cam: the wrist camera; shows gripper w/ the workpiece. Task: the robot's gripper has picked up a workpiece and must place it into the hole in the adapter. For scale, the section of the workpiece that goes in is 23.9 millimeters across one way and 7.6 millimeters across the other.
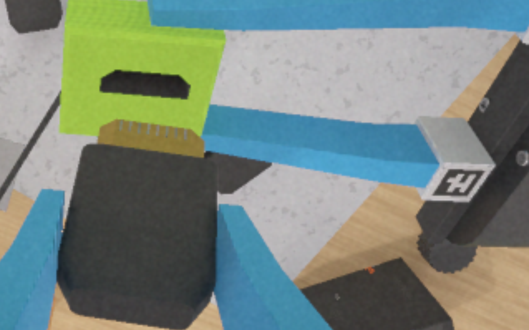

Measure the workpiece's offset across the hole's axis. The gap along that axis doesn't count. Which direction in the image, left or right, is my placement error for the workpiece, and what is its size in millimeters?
Right, 1.0 mm
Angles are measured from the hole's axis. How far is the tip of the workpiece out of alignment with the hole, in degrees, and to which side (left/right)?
7 degrees, right
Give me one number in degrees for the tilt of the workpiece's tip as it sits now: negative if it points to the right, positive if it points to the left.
-7°
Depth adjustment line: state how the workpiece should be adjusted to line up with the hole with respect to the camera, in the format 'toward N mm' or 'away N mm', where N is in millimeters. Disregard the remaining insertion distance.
away 6.5 mm
